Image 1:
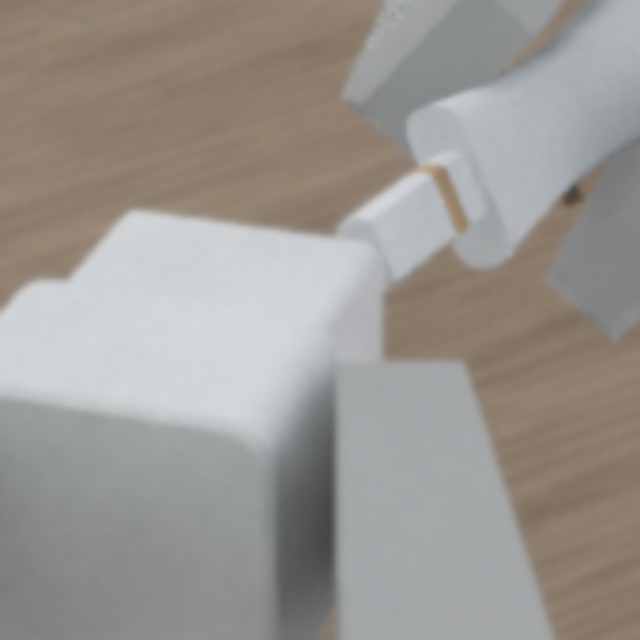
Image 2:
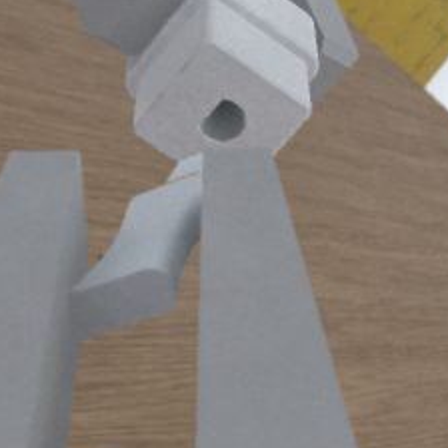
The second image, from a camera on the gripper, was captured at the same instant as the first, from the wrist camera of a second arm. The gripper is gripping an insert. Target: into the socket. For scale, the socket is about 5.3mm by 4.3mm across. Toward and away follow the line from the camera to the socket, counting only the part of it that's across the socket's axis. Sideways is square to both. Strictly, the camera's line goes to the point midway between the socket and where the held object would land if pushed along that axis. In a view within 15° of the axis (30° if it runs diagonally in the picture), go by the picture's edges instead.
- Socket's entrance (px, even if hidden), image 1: (253, 346)
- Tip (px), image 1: (366, 254)
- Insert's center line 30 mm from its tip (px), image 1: (598, 85)
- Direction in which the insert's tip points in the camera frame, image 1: [-0.53, 0.43, -0.73]
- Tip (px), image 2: (202, 165)
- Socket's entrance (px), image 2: (222, 121)
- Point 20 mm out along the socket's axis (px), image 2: (222, 210)
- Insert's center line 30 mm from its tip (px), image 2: (132, 277)
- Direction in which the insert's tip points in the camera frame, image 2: [0.18, -0.37, 0.91]
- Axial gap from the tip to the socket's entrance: 13.2 mm
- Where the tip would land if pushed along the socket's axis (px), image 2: (203, 109)
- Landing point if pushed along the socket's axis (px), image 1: (298, 354)

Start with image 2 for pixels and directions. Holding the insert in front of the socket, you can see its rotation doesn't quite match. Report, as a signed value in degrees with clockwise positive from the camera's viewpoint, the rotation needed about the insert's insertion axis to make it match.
-27 degrees

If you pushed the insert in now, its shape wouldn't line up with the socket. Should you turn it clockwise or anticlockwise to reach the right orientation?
Turn it anticlockwise.

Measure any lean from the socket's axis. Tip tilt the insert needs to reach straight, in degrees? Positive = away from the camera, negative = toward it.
-9°

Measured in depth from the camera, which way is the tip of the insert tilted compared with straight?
Away from the camera

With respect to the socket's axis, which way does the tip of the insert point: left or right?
Right

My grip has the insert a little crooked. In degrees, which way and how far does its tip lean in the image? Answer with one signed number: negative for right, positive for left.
-11°

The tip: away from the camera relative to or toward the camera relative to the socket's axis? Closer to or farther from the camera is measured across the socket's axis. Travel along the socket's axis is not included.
Toward
